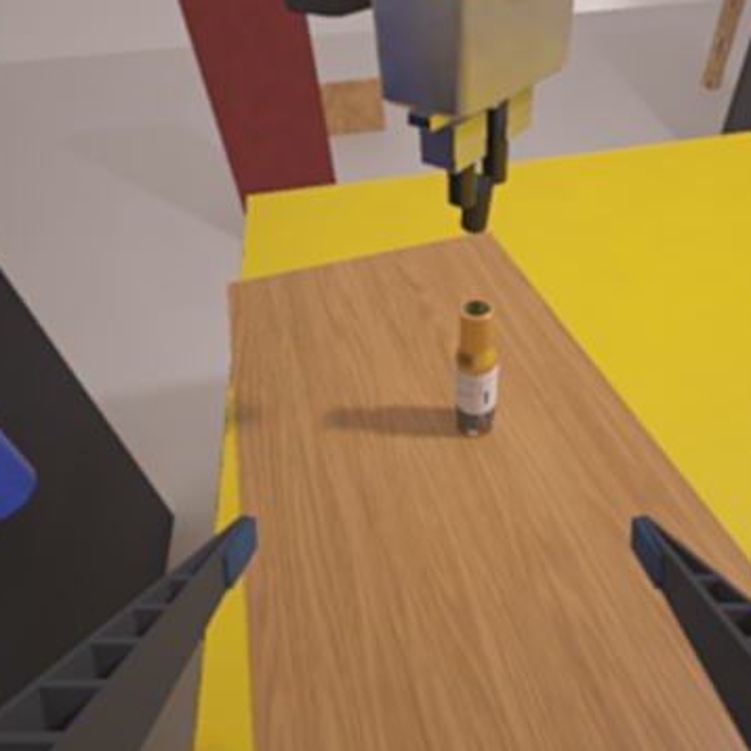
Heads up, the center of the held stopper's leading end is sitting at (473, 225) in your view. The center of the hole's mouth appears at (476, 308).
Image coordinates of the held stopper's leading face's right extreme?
(487, 226)
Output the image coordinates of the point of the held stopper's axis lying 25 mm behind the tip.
(477, 183)
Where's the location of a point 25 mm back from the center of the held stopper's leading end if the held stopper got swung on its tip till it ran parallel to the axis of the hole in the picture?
(474, 181)
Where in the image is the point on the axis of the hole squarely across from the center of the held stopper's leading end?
(477, 223)
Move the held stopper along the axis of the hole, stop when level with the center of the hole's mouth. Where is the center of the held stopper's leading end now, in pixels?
(473, 311)
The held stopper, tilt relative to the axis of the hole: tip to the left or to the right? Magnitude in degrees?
left, 4 degrees
